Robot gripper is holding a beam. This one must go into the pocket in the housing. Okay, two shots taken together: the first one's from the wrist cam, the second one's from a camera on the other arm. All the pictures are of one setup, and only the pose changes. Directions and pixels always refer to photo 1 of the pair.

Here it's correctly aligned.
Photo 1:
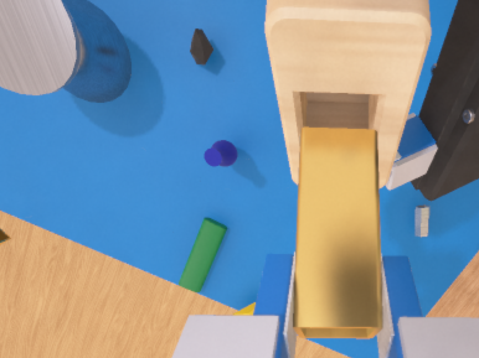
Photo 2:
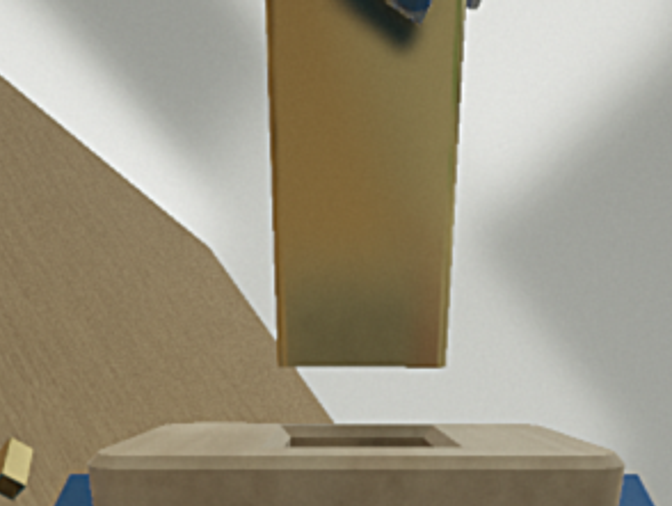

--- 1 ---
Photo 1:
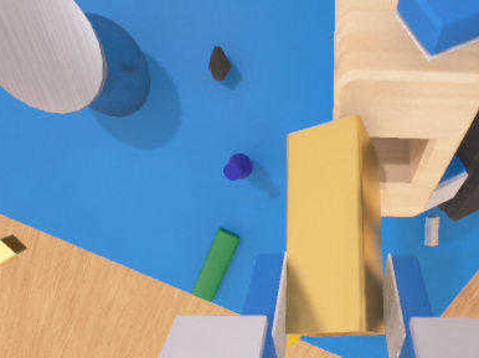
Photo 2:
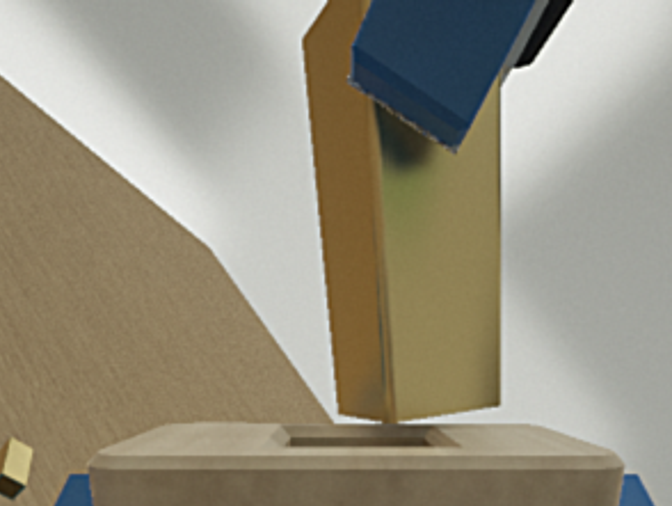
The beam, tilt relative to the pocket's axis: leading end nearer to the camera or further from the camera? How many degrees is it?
nearer, 6°

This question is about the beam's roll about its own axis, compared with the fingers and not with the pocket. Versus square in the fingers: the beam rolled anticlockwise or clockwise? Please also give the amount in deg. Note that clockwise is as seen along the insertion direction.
anticlockwise, 23°
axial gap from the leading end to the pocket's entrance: 2 mm

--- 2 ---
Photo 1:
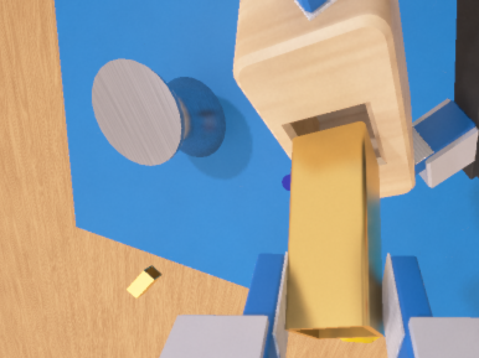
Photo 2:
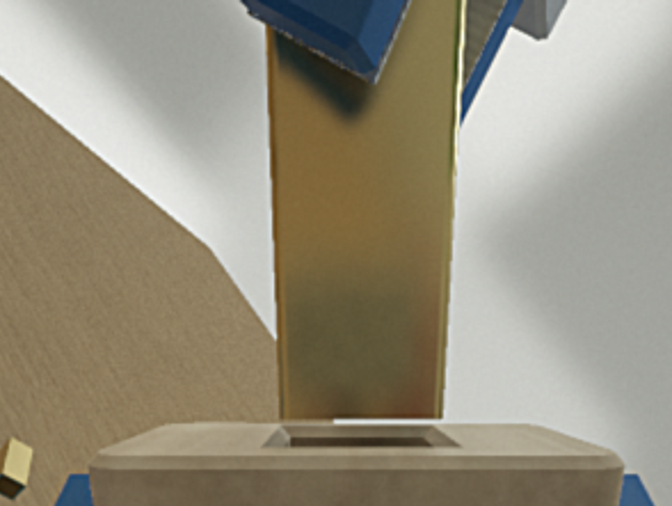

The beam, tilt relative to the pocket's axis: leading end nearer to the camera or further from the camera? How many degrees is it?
0°

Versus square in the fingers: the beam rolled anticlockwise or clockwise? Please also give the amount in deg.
anticlockwise, 20°
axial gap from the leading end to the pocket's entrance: 3 mm
